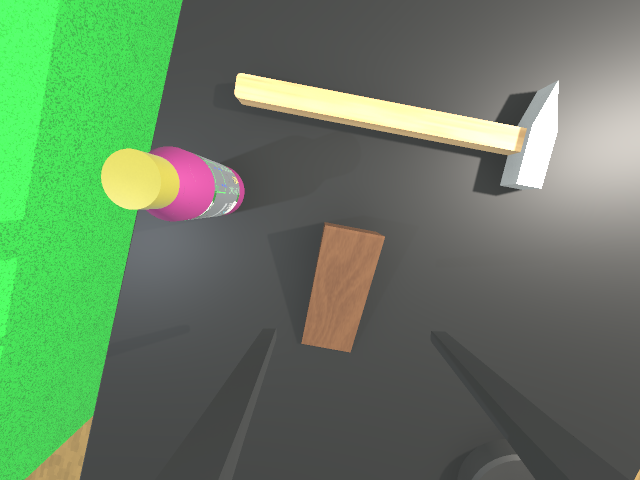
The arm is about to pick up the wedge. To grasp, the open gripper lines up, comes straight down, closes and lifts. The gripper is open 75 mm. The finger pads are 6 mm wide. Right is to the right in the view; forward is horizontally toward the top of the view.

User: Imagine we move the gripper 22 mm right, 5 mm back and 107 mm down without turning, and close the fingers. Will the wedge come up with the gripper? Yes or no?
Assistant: No

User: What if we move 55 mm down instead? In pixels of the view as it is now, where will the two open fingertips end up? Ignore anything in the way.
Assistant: [289, 295] and [399, 297]

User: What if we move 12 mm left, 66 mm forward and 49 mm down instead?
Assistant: [267, 197] and [386, 199]

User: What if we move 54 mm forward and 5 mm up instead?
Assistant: [272, 221] and [441, 224]

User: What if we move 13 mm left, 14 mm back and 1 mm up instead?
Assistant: [249, 359] and [402, 362]
